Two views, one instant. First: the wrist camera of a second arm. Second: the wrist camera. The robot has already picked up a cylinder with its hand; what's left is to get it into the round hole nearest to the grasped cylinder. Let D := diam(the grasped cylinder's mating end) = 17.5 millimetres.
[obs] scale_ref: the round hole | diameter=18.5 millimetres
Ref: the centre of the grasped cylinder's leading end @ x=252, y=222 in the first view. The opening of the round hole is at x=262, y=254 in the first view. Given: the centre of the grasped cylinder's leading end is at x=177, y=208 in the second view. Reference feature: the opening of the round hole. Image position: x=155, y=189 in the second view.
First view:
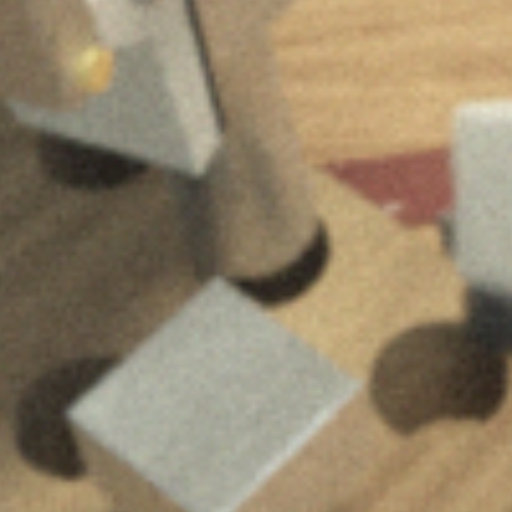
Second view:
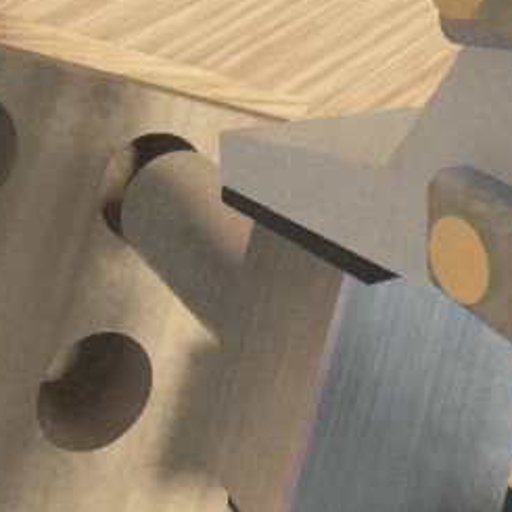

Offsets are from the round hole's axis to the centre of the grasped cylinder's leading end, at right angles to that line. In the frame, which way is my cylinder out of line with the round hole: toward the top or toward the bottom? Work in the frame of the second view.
bottom
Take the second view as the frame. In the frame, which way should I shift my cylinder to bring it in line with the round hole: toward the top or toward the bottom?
top
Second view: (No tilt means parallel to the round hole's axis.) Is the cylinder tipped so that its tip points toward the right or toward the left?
Its tip points toward the right.
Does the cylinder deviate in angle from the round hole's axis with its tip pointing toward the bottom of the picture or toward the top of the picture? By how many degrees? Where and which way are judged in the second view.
0.7° up
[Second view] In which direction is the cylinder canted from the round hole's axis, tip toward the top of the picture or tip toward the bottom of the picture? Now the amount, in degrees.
0.7° up
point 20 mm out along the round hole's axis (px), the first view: x=240, y=163
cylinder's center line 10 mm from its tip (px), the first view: x=237, y=176
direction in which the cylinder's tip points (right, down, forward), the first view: [0.07, 0.67, 0.73]
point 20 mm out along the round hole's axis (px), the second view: x=207, y=223
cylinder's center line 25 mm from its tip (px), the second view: x=247, y=263
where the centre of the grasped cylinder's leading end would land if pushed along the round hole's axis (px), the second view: x=157, y=194
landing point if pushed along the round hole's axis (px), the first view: x=261, y=260
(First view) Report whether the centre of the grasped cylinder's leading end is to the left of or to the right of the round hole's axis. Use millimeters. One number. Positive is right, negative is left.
0
